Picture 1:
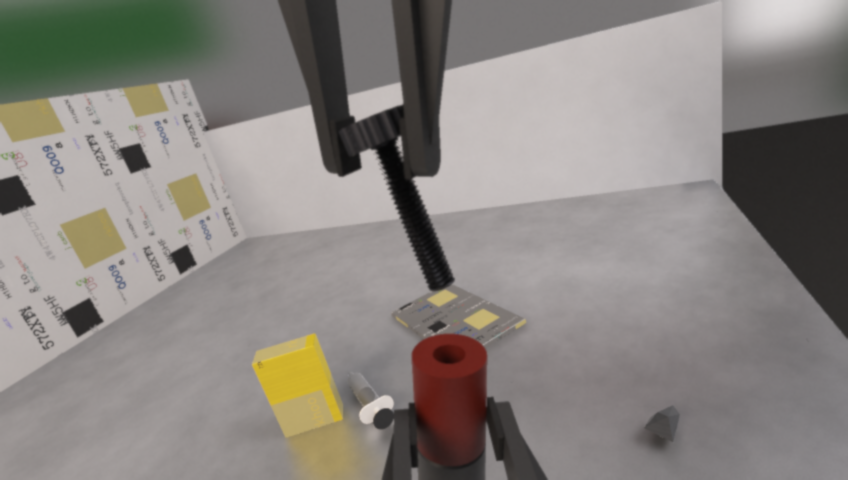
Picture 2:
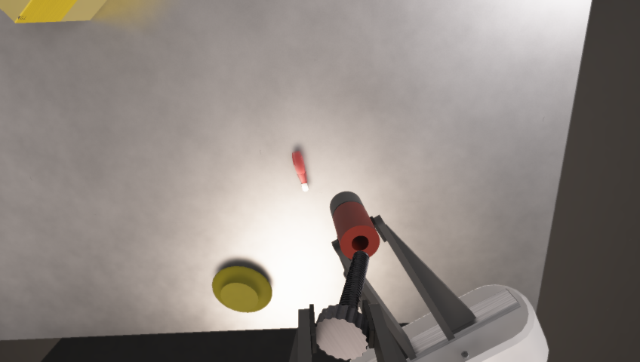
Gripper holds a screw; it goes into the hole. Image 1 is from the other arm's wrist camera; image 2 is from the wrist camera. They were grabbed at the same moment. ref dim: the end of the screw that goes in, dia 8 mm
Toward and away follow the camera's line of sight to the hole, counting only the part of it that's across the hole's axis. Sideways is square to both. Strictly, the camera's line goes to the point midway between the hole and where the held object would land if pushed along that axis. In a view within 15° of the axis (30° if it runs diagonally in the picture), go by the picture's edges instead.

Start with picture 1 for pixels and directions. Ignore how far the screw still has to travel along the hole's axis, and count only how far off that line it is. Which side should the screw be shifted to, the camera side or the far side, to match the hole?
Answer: The camera side, 5.2 mm.
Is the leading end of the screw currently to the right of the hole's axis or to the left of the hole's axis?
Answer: Left
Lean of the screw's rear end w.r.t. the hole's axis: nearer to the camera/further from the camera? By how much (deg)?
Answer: Further, 7 deg
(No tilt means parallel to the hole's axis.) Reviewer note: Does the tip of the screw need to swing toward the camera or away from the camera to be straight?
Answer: The tip needs to swing 7° away from the camera.
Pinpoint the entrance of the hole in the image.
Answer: (449, 354)
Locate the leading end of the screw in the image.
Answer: (442, 285)
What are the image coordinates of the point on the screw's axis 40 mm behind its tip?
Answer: (385, 146)
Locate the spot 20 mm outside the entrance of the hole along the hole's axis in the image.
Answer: (447, 289)
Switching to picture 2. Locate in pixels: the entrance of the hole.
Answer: (360, 243)
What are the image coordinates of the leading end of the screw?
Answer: (361, 257)
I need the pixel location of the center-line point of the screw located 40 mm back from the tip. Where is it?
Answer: (344, 322)
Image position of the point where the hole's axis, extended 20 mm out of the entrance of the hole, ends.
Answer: (368, 265)
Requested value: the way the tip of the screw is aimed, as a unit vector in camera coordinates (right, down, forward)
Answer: [0.26, -0.39, 0.88]
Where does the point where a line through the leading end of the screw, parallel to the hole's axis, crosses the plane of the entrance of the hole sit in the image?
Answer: (353, 236)
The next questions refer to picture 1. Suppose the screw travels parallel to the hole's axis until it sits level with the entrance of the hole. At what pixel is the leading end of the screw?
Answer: (443, 343)
